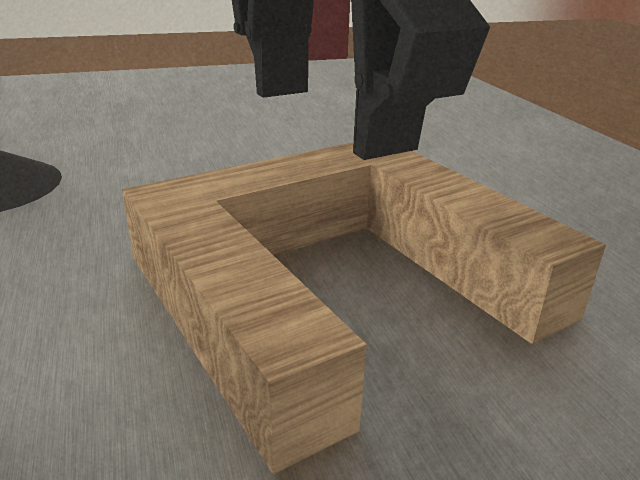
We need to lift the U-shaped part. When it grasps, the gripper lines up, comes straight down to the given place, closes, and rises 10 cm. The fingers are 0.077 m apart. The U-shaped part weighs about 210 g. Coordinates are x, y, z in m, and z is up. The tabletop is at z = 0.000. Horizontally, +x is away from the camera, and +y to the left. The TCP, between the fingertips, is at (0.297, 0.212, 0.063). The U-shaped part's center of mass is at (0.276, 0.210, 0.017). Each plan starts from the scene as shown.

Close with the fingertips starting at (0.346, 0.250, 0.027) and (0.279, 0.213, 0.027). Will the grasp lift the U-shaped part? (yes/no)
yes

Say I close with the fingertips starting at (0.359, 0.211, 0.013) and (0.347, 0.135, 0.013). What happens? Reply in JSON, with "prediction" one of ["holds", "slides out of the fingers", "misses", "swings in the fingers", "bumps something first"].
{"prediction": "slides out of the fingers"}

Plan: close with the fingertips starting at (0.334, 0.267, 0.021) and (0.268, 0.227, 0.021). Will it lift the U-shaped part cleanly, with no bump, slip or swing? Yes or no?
Yes

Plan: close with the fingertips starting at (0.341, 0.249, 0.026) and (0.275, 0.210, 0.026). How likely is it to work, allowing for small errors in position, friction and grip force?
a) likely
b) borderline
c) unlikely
a

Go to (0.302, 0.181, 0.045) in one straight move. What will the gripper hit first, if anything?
Nothing

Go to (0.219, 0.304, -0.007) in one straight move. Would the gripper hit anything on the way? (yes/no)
yes
